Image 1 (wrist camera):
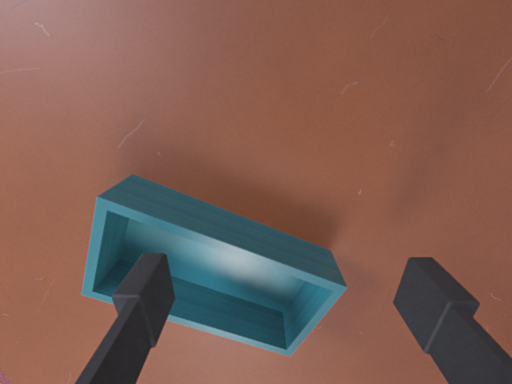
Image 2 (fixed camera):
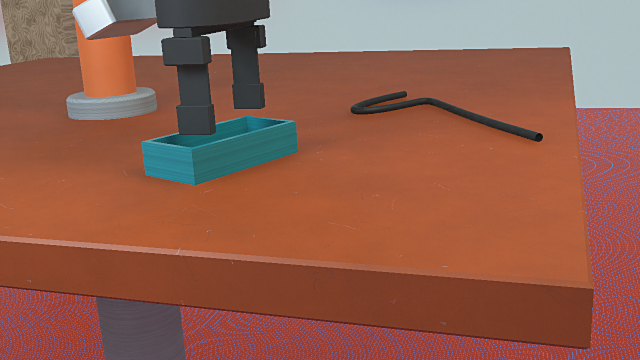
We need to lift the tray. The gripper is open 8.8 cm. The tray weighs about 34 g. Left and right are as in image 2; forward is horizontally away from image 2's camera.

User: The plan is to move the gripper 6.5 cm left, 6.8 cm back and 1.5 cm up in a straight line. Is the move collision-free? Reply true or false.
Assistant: true
